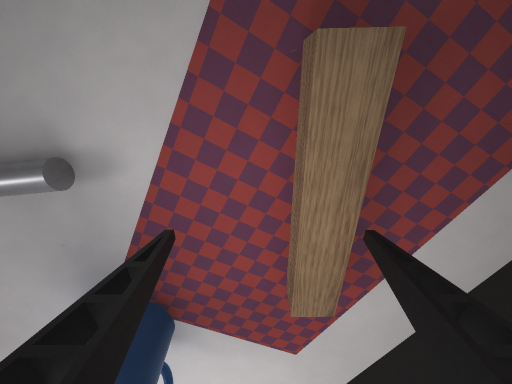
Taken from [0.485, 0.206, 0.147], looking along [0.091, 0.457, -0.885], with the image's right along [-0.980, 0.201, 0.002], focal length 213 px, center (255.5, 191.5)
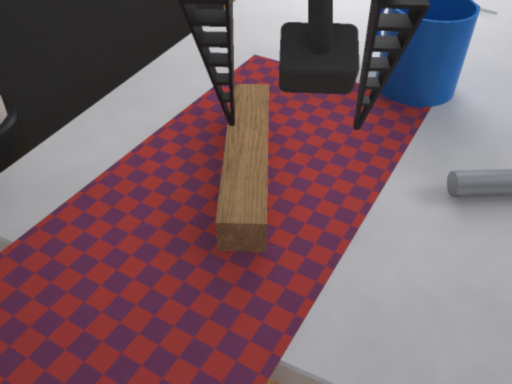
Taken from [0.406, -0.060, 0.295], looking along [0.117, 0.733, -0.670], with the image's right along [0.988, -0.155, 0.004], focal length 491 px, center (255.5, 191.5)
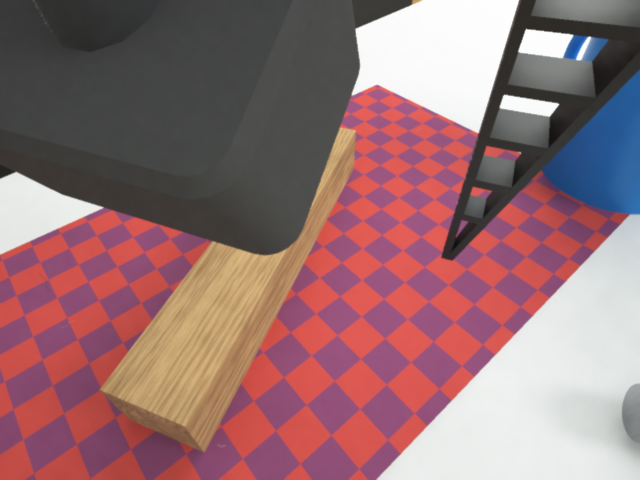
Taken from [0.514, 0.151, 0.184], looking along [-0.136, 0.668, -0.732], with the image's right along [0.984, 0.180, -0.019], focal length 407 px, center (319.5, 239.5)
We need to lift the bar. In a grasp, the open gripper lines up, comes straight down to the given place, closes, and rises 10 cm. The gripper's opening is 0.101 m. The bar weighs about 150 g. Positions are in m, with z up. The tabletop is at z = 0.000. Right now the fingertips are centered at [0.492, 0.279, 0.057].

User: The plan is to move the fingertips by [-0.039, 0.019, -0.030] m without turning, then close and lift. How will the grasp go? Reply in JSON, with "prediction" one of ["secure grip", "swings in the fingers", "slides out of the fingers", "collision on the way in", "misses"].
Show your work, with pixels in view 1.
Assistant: Open fingertips: [253, 218] and [401, 218]
Their height above the table: 0.027 m
Way in: clear.
The fingers overlap it by 0.005 m from their tips.
Width at the pads: 0.038 m
Once gripped, the pads press on it head-on.
Weight: about 150 g
Center of mass: [322, 208], 0.001 m horizontally from the middle of where it's gripped
The pads can hold that.
Answer: {"prediction": "secure grip"}

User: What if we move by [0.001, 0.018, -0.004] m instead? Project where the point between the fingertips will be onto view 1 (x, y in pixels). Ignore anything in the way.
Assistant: [273, 254]
